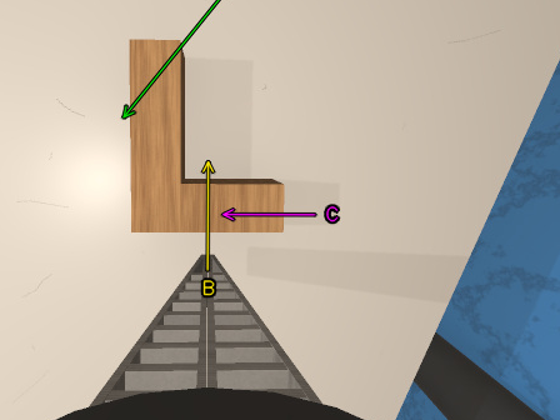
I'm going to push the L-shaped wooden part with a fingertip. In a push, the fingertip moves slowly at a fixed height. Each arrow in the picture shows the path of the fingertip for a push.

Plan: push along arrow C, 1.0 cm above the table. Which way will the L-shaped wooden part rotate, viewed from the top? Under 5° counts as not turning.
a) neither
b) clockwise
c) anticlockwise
b
